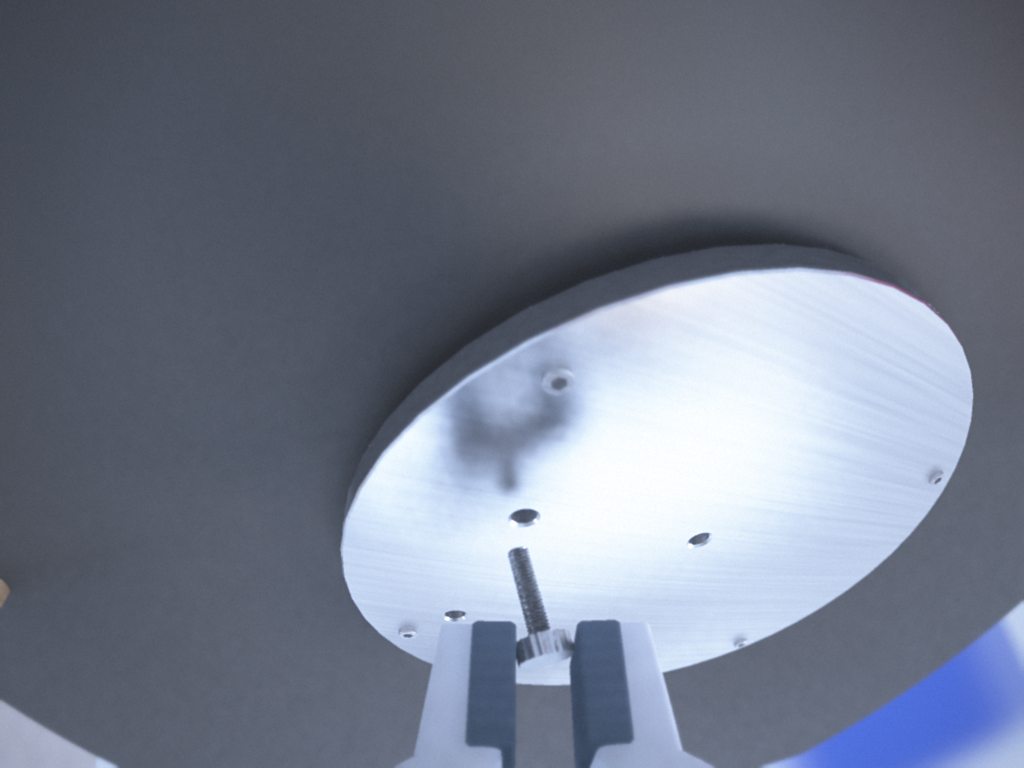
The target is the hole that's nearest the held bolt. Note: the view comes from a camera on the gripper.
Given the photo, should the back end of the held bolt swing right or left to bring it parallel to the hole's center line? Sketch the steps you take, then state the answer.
Tip at (517, 550)
20 mm back along its center line: (546, 657)
If it were straight, that would be at (531, 655)
The difference has a component of 14.8 px right
At about 6.32 px/mm, that's 14.8 / 6.32 = 2.3 mm
Its back end leans asin(2.3 / 20) = 7° that way, so its tip points left
Final answer: Left
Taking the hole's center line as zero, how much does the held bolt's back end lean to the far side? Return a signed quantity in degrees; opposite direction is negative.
8
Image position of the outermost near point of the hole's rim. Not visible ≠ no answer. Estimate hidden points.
(523, 510)
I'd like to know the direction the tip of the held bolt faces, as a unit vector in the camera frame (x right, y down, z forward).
[-0.23, -0.73, 0.64]
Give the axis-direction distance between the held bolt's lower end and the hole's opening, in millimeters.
6.9
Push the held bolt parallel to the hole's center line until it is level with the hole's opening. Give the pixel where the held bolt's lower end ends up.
(513, 519)
